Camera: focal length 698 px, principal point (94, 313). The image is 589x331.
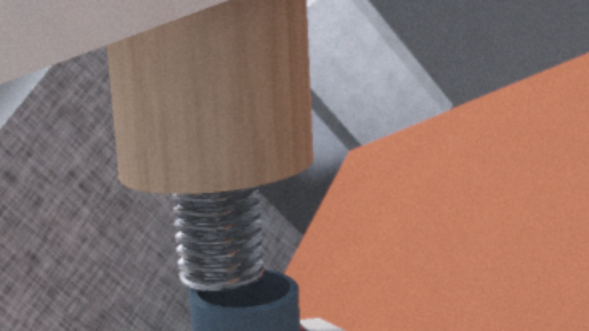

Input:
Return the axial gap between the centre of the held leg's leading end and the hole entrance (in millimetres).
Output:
0.2
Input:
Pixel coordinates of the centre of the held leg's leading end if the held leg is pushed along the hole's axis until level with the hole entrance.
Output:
(221, 276)
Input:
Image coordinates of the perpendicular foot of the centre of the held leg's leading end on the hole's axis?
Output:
(242, 287)
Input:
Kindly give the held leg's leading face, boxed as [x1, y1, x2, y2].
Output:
[182, 261, 260, 291]
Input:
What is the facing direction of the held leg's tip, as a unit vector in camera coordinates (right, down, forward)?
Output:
[0.14, 0.90, 0.41]
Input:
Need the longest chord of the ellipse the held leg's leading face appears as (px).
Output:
78
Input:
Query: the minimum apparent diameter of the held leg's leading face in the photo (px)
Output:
29
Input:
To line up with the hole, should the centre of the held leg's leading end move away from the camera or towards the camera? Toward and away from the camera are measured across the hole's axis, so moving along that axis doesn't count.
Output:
Towards
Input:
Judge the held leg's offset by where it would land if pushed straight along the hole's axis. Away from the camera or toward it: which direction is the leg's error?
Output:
Away from the camera.
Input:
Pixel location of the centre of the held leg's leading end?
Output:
(221, 276)
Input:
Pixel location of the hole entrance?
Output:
(243, 287)
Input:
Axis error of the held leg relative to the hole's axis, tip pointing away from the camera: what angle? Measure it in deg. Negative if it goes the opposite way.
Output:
0
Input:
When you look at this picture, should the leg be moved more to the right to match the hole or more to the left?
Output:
right
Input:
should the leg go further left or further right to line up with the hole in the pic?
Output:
further right
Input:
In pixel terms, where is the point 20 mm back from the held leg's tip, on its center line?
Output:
(214, 170)
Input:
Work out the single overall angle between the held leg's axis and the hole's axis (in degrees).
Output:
0
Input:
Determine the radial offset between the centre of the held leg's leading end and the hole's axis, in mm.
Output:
7.0
